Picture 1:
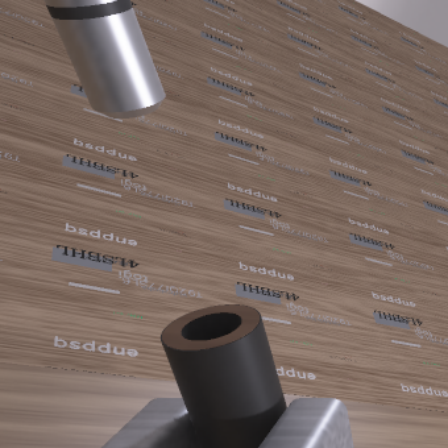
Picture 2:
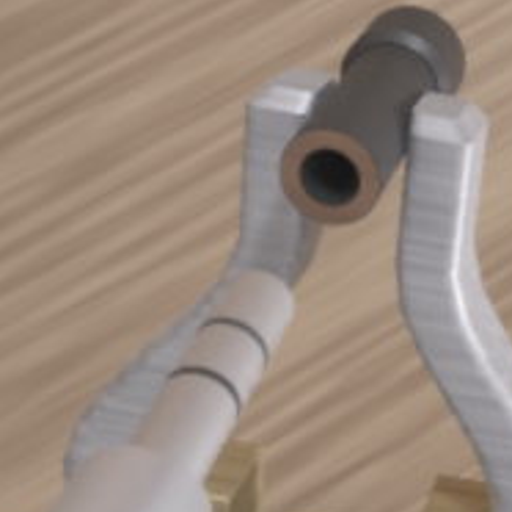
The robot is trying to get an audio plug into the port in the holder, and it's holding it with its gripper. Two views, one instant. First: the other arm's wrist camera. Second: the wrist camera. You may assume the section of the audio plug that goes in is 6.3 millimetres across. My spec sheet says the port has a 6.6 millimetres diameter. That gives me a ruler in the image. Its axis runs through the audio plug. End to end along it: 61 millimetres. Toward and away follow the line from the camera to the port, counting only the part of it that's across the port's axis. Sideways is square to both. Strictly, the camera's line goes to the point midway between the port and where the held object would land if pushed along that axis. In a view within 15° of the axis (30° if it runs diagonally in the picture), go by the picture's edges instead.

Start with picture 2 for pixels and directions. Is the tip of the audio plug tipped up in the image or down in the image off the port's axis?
Up

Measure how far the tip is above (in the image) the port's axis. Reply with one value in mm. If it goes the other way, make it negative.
-1.7

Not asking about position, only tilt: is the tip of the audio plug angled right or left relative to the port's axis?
Right

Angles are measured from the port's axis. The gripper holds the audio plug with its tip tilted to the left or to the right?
The tip is tilted to the right.

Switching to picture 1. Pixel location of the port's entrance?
(212, 326)

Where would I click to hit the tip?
(133, 110)

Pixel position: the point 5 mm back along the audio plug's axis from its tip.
(111, 57)

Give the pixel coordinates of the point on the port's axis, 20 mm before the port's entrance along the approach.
(157, 159)

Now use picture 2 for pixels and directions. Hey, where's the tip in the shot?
(262, 295)

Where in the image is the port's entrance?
(329, 177)

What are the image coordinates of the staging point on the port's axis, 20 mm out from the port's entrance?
(276, 254)

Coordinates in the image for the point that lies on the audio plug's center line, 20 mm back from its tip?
(188, 423)

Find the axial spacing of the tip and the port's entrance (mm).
25.3

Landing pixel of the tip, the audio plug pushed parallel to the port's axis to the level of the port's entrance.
(331, 193)

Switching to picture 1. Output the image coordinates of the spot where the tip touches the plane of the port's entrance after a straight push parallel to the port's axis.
(207, 333)

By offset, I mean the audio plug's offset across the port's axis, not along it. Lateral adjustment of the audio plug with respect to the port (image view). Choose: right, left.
Right

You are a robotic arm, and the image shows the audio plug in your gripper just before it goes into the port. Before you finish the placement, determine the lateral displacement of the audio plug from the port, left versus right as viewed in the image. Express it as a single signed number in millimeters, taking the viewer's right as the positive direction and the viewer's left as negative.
-0.6 mm
